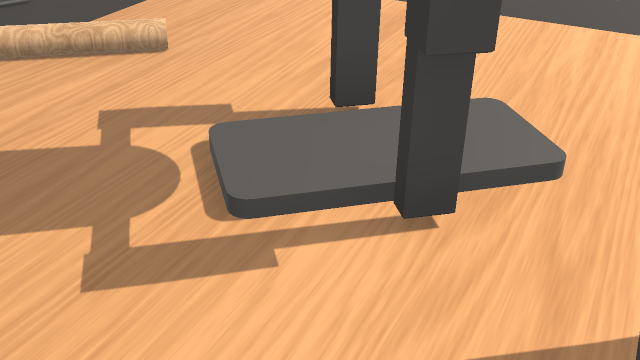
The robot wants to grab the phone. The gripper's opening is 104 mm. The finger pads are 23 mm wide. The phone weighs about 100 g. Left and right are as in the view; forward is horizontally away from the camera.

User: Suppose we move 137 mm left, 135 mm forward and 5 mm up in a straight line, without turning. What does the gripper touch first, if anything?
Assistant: The phone
